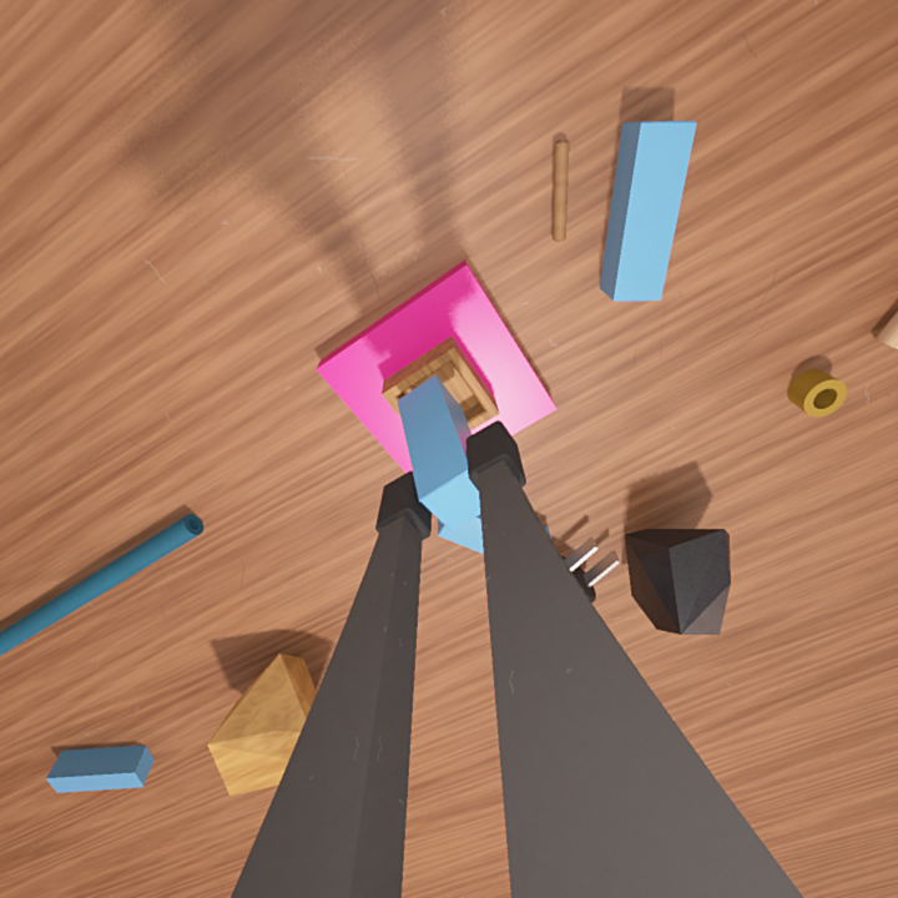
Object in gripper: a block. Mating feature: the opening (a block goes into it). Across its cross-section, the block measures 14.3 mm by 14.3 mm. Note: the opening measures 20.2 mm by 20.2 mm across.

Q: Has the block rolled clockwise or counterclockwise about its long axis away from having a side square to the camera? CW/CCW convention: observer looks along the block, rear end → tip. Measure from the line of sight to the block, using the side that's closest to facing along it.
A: counterclockwise
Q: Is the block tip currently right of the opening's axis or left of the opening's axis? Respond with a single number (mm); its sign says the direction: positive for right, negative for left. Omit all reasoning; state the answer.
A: -4
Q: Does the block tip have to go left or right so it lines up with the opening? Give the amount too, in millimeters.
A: 4 mm right
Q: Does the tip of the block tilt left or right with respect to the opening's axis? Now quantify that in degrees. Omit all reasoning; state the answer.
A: 8° left
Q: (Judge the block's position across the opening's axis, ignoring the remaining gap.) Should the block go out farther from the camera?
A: Yes
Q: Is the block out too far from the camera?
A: No
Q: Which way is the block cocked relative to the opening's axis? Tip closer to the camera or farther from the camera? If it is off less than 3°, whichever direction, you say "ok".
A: closer
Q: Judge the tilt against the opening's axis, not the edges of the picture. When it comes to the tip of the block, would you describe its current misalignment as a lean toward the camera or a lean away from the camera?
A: Toward
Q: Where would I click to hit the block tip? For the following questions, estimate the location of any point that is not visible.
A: (429,403)
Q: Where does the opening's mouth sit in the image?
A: (441,404)
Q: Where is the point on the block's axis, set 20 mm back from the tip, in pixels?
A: (441,440)
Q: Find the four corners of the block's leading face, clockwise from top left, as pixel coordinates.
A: (396,400), (435,373), (460,405), (423,430)
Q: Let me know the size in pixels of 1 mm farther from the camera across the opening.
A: 2.9
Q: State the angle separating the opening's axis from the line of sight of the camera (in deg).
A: 26
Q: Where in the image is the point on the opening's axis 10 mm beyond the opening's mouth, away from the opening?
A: (442,419)
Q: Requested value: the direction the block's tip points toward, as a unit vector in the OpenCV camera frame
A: [-0.19, -0.59, 0.78]
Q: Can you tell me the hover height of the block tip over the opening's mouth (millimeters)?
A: 4
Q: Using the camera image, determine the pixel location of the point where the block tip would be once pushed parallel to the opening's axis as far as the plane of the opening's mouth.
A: (429,397)
